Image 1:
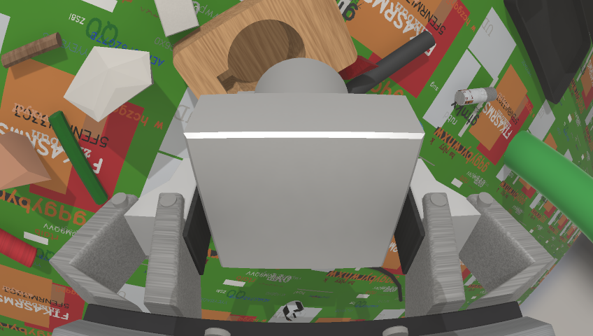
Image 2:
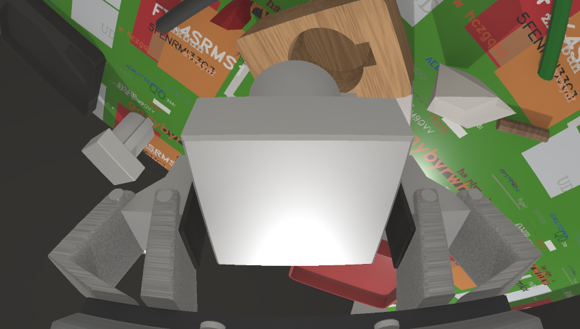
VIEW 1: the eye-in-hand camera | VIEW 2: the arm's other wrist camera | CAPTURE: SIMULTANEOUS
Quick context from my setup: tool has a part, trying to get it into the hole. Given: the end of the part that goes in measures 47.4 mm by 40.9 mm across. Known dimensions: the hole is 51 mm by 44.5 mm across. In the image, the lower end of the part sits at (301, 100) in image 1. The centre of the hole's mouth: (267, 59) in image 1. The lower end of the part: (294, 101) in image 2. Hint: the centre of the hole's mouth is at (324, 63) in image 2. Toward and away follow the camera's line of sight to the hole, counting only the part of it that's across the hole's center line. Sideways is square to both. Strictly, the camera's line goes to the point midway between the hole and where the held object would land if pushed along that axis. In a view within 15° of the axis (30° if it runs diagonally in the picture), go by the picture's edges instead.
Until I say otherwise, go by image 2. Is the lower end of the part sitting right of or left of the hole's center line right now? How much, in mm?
3.7 mm left
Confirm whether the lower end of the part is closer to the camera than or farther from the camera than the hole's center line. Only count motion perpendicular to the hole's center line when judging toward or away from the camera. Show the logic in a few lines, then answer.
Image 2: leading end at (294, 101), hole at (324, 63)
Image 1: leading end at (301, 100), hole at (267, 59)
Let g be the gap along the axis, d the offset away from image 2's camera, and s the offset to the right in image 2
s ≈ -3.7 mm
In image 2 it looks 21.3 mm out along the axis: 0.55 g + 0.84 d + 0.02 s = 21.3
In image 1 it looks 22.6 mm out along the axis: 0.36 g - 0.38 d - 0.85 s = 22.6
Solving: g = 47.8 mm, d = -5.9 mm
Answer: Closer
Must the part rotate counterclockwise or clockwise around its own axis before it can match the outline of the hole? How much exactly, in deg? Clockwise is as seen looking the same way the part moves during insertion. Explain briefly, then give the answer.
Across its leading end, its midline runs from (243, 101) to (345, 102)
Matched to the hole, that would run from (249, 119) to (342, 83)
So it's rolled about 25° clockwise
Answer: 25° counterclockwise
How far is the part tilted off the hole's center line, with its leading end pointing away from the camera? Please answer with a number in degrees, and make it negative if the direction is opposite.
15
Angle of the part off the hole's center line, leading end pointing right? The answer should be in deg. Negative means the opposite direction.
-16
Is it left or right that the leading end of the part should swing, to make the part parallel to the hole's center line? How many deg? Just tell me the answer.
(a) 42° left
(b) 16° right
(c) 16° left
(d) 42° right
b
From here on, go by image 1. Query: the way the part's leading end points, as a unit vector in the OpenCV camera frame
[0.00, -0.66, 0.75]
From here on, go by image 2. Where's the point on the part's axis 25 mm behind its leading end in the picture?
(295, 134)
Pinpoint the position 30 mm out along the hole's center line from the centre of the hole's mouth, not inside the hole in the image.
(308, 92)
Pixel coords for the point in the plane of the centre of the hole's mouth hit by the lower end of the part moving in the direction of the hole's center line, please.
(323, 52)
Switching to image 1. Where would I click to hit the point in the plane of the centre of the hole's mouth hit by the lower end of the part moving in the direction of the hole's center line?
(270, 70)
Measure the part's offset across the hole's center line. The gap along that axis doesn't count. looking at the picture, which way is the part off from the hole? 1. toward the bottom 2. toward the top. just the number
1
